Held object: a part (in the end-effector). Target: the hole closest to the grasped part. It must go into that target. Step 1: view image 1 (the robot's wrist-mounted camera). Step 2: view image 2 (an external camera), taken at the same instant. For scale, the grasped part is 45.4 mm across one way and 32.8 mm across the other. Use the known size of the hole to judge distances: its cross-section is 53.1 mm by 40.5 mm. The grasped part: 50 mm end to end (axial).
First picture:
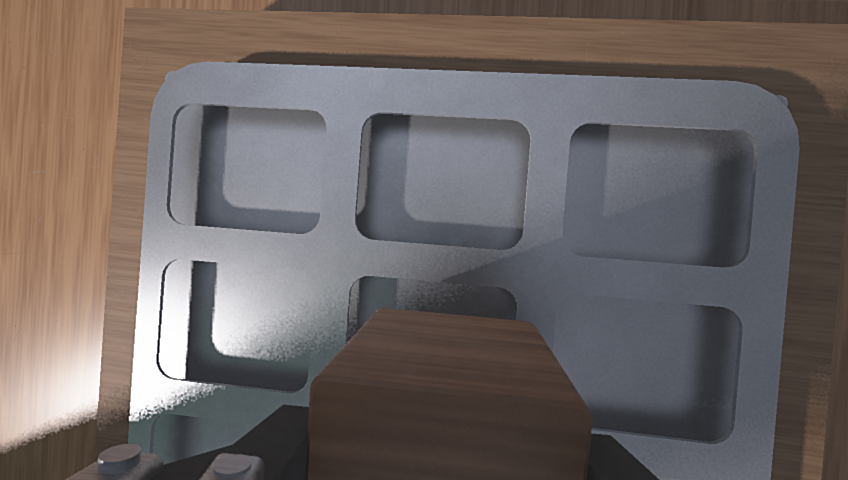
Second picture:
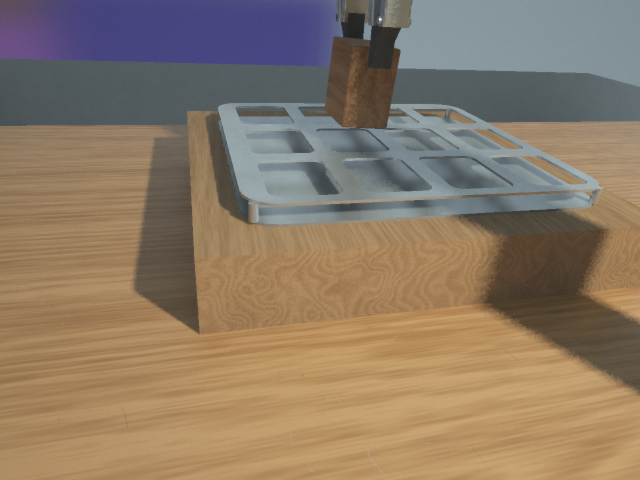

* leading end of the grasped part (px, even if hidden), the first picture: (450, 370)
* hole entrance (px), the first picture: (428, 345)
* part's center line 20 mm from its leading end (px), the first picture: (447, 403)
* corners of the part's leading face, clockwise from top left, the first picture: (377, 309), (534, 324), (524, 433), (370, 415)
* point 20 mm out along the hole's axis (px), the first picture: (421, 365)
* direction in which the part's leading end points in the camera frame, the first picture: [0.10, -0.06, 0.99]
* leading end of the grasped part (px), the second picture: (354, 119)
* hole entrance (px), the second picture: (351, 139)
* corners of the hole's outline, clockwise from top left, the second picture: (314, 128), (366, 128), (392, 151), (333, 152)
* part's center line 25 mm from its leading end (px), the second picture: (359, 82)
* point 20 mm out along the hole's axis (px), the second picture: (354, 110)
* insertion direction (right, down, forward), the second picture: [-0.07, 0.87, 0.49]
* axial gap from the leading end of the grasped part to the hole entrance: 11.9 mm
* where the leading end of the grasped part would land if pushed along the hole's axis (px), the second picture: (352, 135)
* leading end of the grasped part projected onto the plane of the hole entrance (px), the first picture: (451, 358)
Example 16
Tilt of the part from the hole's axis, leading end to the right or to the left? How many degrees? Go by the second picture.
2.8° left
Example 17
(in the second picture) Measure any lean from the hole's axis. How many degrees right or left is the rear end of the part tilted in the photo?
2.8° right.
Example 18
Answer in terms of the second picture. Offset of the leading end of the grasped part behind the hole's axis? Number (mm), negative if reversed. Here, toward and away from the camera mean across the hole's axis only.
+8.3
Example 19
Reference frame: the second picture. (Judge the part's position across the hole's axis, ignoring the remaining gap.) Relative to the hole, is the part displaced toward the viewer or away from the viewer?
Away from the viewer
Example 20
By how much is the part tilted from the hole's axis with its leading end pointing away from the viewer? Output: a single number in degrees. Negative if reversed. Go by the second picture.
-1.4
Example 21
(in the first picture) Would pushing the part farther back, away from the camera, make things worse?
Yes
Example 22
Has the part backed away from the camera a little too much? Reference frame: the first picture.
Yes
